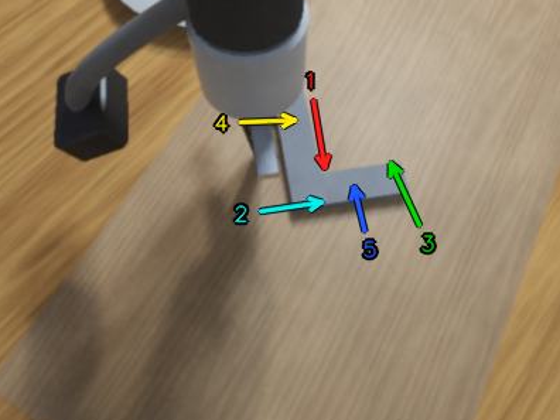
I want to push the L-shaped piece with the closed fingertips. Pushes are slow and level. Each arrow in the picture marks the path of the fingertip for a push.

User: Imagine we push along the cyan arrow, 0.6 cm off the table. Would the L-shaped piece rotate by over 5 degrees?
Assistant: Yes.
